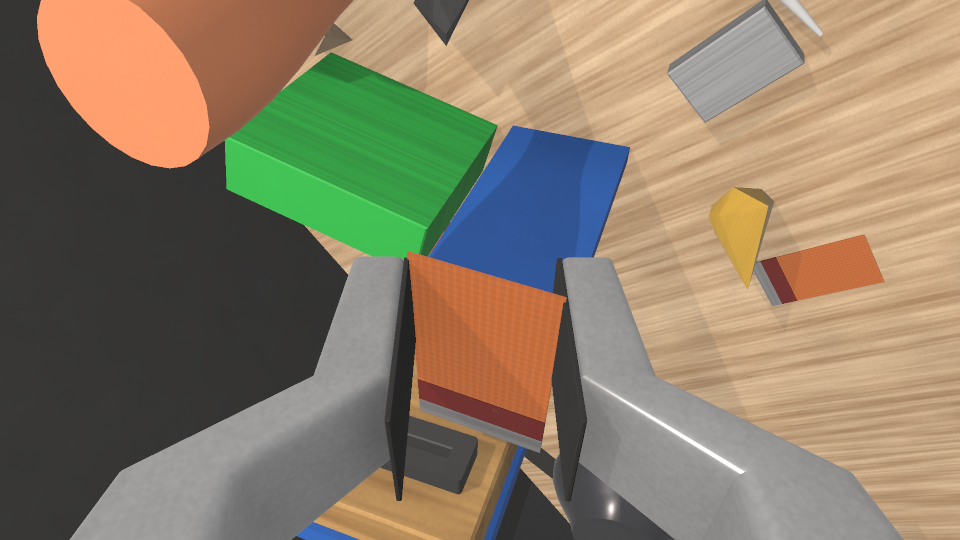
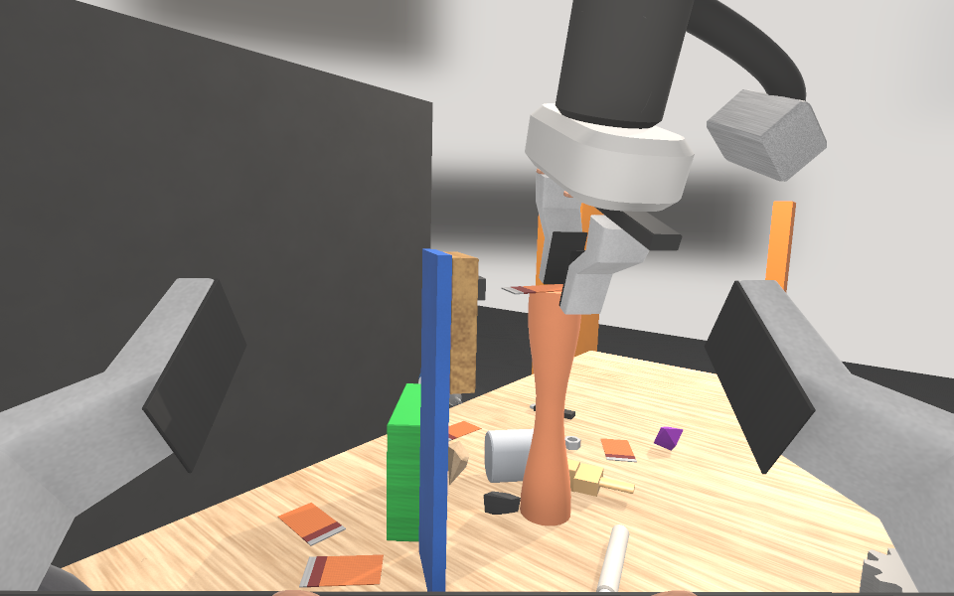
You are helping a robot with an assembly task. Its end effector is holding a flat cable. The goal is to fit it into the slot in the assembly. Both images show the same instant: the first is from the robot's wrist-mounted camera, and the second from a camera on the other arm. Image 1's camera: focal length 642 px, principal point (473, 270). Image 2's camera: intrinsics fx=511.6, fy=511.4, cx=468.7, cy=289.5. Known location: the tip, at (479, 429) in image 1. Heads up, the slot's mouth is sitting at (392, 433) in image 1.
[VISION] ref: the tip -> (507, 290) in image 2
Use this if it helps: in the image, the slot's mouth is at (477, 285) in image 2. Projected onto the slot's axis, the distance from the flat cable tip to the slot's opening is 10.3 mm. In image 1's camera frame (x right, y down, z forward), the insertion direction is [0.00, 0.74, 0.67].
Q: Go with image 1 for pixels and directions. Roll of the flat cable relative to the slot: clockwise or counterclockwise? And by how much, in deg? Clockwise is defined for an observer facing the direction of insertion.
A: 1° clockwise

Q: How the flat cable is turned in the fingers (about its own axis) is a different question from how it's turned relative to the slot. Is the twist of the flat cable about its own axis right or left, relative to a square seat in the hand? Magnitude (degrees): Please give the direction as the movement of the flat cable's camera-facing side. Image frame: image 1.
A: 22° left

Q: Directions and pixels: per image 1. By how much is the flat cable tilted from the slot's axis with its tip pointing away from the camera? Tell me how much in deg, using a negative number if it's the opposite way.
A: 4

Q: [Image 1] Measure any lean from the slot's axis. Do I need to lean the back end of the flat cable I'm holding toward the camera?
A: No.

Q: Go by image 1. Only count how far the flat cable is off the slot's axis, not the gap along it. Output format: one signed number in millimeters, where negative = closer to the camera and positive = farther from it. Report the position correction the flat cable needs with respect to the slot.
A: 7.6

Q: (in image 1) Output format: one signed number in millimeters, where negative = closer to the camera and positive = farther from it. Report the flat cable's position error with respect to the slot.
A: -7.6

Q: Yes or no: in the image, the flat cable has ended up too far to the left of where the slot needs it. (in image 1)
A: No

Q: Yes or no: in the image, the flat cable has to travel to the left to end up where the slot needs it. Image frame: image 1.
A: Yes
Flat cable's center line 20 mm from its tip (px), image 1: (481, 364)
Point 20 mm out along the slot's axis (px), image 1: (383, 370)
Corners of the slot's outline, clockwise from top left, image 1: (340, 412), (451, 448), (447, 456), (336, 419)
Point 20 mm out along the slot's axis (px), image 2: (515, 284)
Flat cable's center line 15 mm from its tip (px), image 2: (538, 288)
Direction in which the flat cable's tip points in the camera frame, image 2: [-0.98, 0.06, -0.20]
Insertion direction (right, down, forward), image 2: [-0.97, 0.01, -0.23]
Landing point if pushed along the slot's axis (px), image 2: (486, 290)
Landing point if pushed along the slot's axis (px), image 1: (478, 460)
